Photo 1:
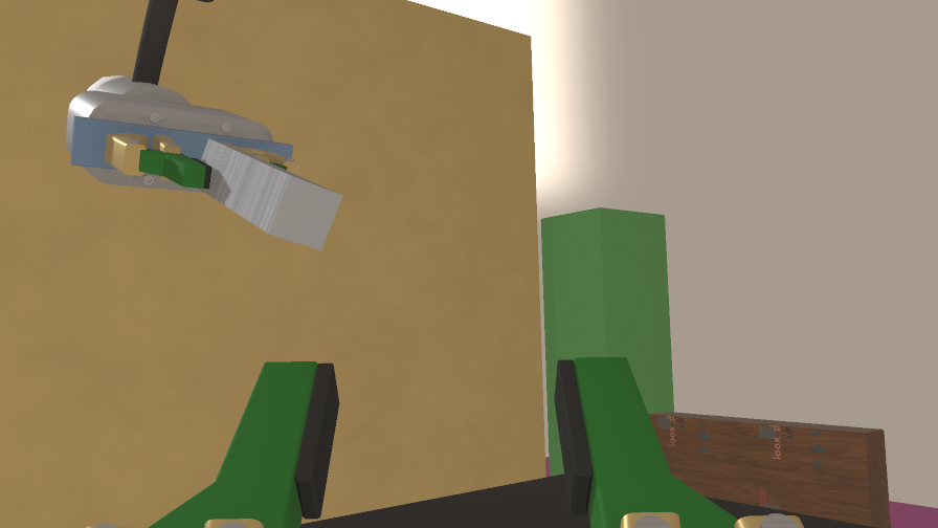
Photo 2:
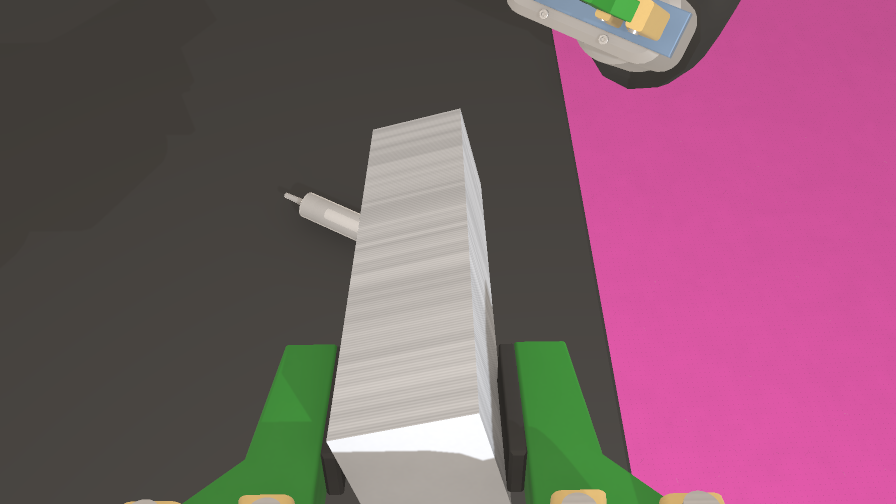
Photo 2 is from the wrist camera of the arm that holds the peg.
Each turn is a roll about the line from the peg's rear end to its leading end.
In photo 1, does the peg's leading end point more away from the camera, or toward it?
toward

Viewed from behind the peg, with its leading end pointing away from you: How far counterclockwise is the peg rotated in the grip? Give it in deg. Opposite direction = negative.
+14

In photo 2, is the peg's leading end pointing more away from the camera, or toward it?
away

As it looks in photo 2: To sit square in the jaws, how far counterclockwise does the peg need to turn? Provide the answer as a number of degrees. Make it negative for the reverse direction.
-14

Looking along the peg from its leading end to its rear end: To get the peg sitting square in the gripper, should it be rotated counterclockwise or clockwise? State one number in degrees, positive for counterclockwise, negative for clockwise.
+14
